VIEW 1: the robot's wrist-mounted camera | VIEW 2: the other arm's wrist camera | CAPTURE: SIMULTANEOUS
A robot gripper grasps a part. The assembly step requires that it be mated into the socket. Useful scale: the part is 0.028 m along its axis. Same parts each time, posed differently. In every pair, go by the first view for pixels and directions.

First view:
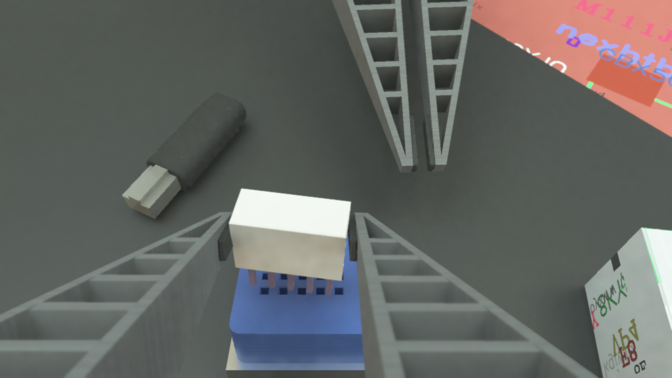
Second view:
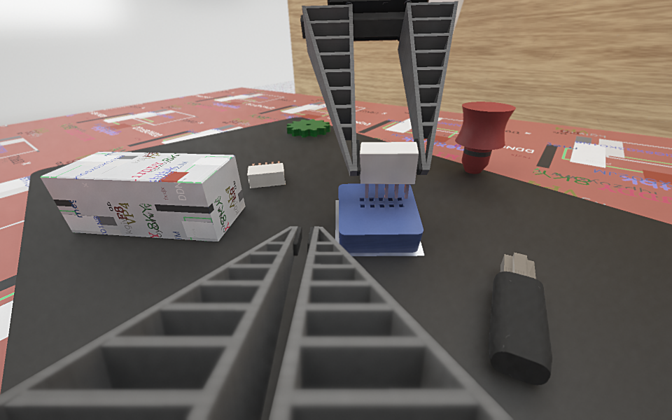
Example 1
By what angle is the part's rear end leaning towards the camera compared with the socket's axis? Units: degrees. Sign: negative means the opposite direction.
4.6

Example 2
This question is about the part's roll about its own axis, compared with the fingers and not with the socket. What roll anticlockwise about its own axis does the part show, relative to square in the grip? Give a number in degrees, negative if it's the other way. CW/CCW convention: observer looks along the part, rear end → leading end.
-6.6
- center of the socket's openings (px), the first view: [302, 283]

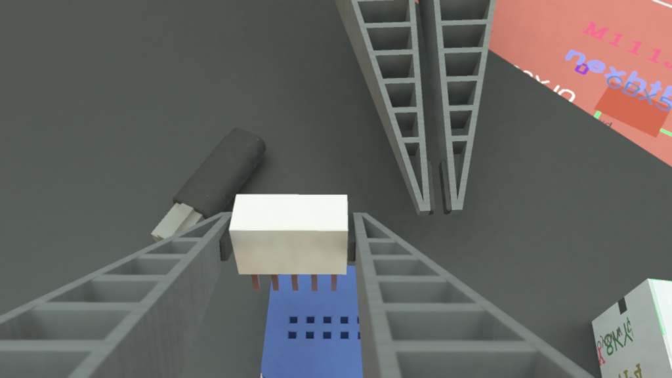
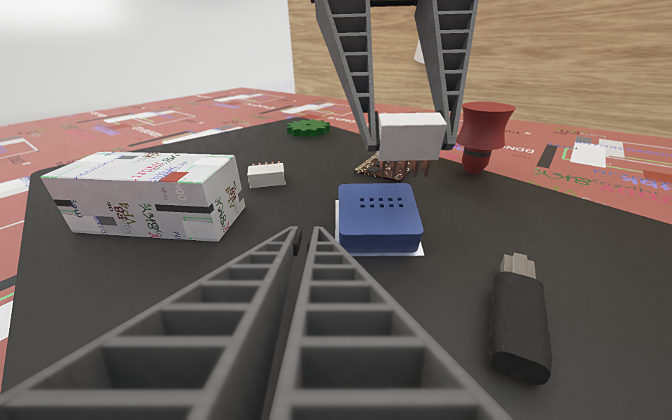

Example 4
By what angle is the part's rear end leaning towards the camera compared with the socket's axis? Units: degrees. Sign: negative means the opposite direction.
2.1

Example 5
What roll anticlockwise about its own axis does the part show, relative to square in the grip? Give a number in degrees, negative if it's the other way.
0.0
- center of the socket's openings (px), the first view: [327, 326]

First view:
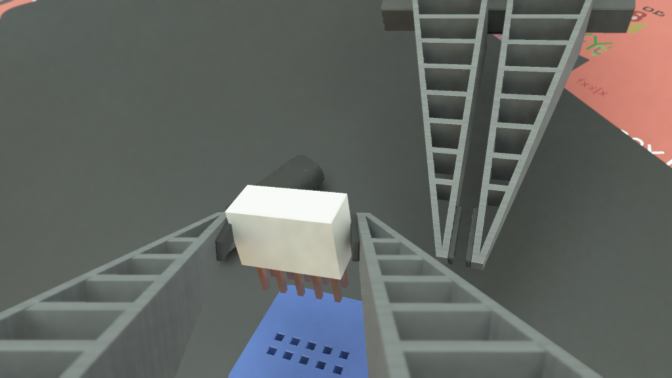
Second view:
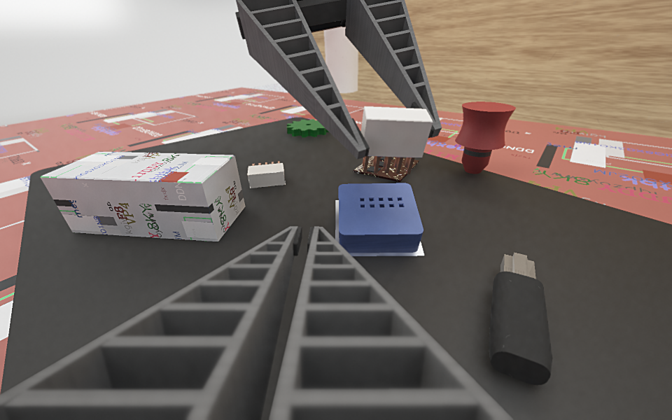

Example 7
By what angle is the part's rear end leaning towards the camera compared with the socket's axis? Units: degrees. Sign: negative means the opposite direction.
-1.9

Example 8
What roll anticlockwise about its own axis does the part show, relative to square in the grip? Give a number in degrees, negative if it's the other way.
-19.2
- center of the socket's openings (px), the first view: [307, 352]
